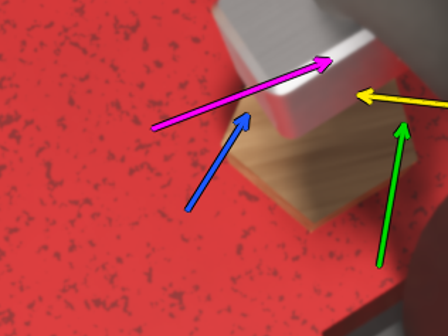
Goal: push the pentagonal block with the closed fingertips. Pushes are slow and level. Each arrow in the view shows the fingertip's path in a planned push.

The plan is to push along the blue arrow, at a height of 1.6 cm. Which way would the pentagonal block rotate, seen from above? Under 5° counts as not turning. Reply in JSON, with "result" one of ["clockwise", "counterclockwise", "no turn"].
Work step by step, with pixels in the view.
The push goes from (187, 209) to (246, 115).
In the view, it goes mostly up.
The center of mass is at (319, 133).
The push's line passes left of the center of mass.
Pushing up, left of the center of mass, turns it clockwise.
Answer: {"result": "clockwise"}
